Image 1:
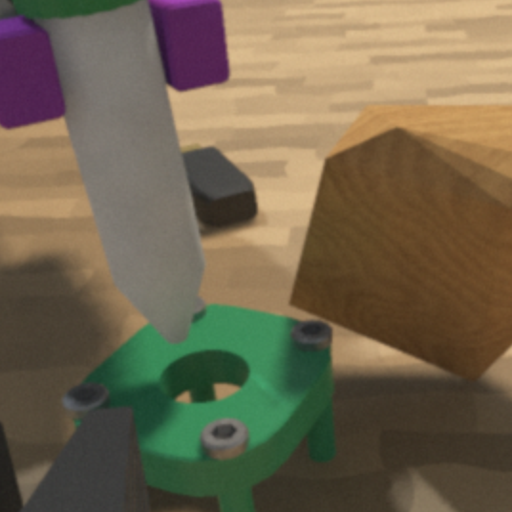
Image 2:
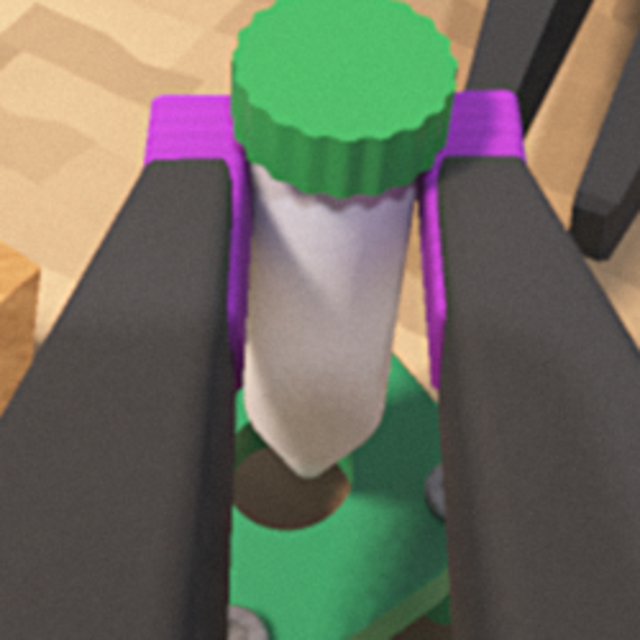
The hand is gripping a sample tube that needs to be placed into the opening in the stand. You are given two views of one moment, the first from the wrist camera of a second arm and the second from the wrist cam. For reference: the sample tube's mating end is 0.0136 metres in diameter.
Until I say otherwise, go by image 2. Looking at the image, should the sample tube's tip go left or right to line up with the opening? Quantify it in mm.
2.2 mm left

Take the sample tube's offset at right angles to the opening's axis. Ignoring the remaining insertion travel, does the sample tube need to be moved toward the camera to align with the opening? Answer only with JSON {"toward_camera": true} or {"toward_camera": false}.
{"toward_camera": false}

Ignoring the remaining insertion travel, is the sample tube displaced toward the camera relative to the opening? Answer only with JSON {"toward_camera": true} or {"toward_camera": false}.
{"toward_camera": true}

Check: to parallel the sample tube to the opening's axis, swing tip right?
Yes

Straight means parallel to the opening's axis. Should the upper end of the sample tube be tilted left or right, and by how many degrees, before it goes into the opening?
Left, 3 degrees
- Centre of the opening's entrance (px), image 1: (204, 375)
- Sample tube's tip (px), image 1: (177, 337)
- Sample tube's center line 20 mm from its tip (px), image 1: (147, 222)
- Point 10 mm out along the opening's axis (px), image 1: (194, 321)
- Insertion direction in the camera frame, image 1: [0.06, 0.81, 0.58]
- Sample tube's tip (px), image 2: (308, 462)
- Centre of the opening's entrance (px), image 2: (287, 467)
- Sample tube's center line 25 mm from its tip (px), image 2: (321, 313)
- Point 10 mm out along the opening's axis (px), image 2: (286, 417)
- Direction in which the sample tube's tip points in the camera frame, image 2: [-0.05, 0.76, 0.65]
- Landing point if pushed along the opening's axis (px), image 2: (308, 494)
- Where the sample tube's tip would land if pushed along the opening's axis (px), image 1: (183, 371)

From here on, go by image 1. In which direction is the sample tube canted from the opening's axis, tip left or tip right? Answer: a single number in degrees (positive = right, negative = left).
+3

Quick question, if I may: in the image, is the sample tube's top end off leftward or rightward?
It is off 3° leftward.
